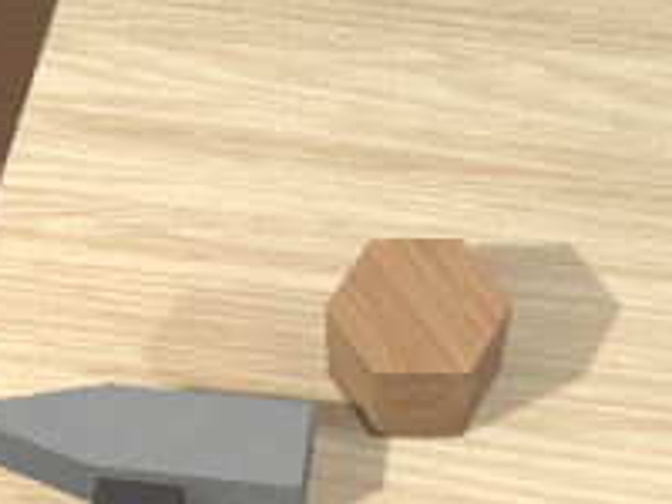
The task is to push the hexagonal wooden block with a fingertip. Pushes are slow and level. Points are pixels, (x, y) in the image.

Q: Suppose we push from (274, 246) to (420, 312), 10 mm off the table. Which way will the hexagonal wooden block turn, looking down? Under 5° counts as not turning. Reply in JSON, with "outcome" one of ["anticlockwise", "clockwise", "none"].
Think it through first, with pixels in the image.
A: In the image, it goes mostly right.
The center of mass is at (416, 339). Projected to the push's height, it's at (415, 357).
The push's line passes above the center of mass.
Pushing right, above the center of mass, turns it clockwise.
Answer: {"outcome": "clockwise"}
